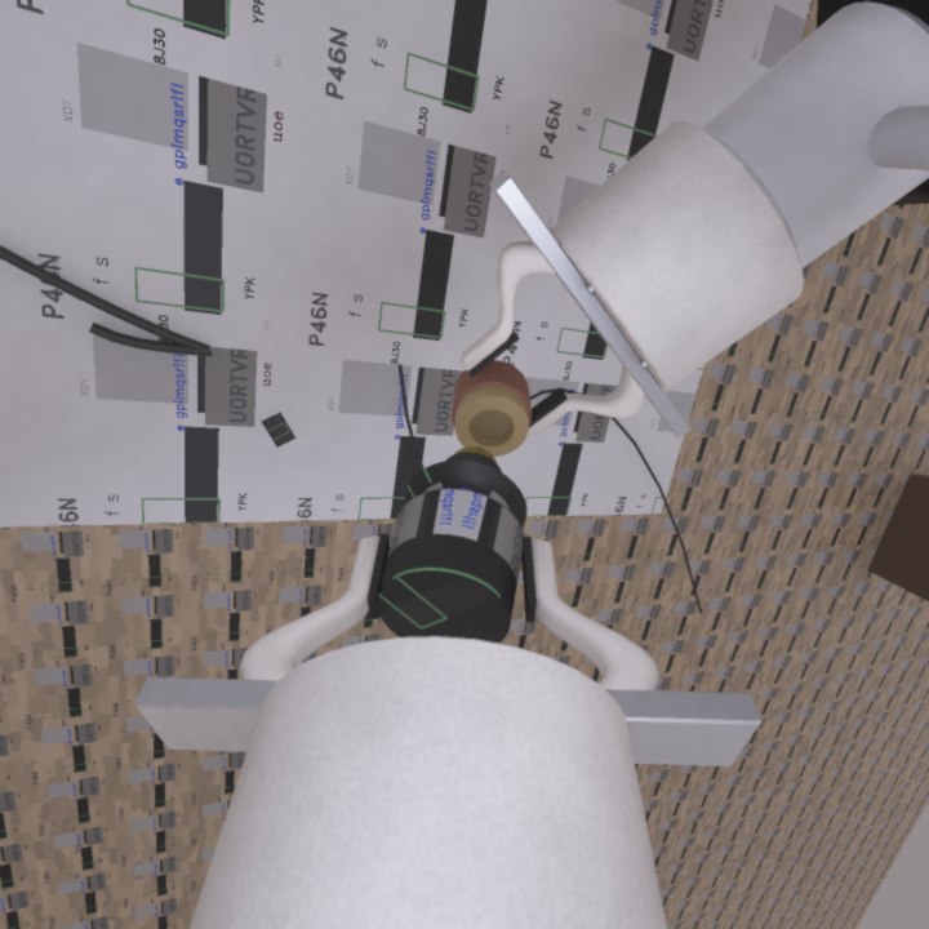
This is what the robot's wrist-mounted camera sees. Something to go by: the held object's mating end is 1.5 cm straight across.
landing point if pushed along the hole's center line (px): (475, 416)
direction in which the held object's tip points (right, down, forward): [0.14, -0.62, 0.77]
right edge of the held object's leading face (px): (496, 466)
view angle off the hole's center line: 35°
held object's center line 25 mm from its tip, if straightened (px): (472, 521)
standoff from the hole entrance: 26.7 mm
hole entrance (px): (491, 428)
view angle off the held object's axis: 39°
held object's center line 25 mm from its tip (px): (462, 520)

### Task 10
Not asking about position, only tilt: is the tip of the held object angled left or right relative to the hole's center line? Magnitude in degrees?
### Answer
6° right
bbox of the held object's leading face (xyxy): [451, 446, 496, 481]

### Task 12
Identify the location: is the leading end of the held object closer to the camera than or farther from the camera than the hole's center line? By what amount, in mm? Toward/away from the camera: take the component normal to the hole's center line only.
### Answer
5.1 mm closer

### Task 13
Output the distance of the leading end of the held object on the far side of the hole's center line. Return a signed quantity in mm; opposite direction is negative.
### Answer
-5.1
